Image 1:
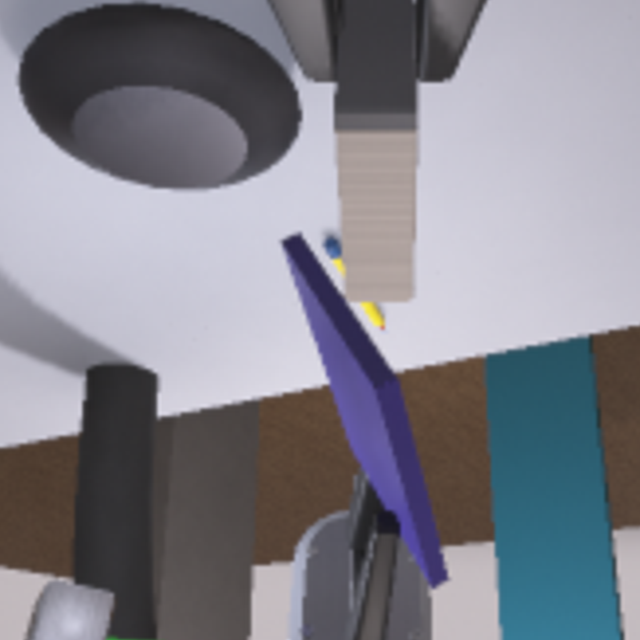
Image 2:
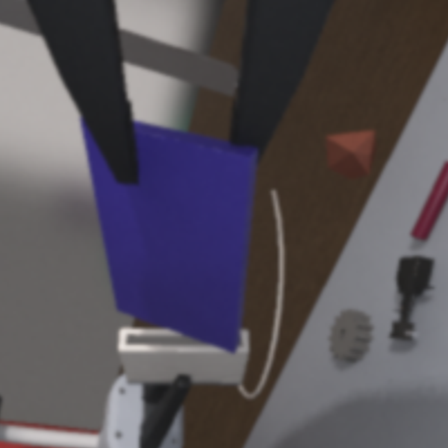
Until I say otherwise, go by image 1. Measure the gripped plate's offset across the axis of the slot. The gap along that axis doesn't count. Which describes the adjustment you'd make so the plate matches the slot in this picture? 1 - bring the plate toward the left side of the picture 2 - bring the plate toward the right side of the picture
2
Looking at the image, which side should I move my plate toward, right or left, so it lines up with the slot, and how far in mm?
Right, 12 mm
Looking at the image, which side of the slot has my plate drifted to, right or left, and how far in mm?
Left, 12 mm
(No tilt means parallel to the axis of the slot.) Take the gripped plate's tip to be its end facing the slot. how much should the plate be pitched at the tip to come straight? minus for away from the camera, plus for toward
+2°
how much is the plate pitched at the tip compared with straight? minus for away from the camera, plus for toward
-2°
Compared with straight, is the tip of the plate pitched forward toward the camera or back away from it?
The tip is pitched back away from the camera.
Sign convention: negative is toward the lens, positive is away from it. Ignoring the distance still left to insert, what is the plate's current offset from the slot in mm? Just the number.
-3
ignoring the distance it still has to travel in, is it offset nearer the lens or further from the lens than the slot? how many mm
nearer the lens, 3 mm
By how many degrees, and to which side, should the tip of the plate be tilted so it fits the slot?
9° to the right
